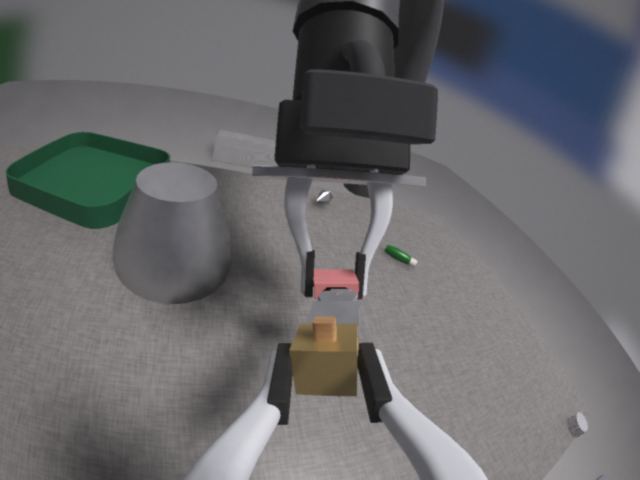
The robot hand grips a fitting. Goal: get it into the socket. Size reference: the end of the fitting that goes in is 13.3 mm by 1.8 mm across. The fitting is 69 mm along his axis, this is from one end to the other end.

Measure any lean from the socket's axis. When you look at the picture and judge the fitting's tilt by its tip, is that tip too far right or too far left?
The tip is too far right.
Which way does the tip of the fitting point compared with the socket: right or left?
Right
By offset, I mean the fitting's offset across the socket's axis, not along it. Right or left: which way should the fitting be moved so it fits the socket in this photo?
left
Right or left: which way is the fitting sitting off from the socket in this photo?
right
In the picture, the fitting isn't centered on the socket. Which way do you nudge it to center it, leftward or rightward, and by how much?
Leftward, 2.1 mm
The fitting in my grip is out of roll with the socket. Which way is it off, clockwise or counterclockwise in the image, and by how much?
Counterclockwise, by 4°.
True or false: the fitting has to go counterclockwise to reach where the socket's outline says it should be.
False.
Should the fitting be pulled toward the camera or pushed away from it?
pushed
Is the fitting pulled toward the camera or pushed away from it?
pulled
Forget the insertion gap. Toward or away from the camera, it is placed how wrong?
Too much toward the camera
